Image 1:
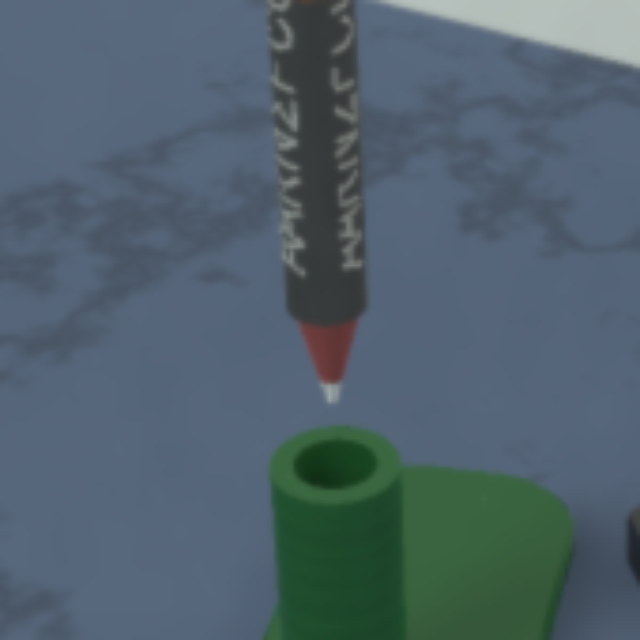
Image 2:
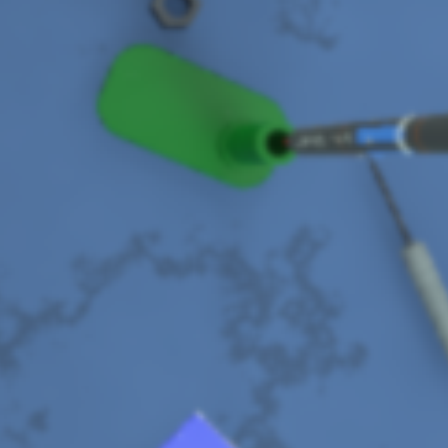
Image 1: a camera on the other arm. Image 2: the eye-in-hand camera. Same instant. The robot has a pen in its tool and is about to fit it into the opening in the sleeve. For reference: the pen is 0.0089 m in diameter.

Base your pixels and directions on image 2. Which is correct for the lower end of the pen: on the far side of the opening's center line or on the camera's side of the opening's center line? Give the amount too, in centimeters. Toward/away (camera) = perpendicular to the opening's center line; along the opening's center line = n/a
0.00 cm
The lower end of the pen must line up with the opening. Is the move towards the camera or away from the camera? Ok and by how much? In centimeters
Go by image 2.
0.00 cm
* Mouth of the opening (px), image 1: [335, 464]
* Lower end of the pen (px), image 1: [332, 401]
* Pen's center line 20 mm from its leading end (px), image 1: [324, 247]
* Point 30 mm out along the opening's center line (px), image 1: [324, 236]
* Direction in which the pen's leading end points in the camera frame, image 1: [-0.03, 0.83, 0.56]
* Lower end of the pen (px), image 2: [287, 142]
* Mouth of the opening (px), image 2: [278, 143]
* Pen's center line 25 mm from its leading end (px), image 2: [317, 140]
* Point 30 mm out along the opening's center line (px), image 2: [312, 140]
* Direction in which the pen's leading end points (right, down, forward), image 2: [-0.29, -0.01, 0.96]
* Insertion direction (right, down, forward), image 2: [-0.29, -0.01, 0.96]
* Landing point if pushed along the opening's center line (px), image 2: [278, 142]
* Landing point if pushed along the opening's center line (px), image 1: [335, 464]
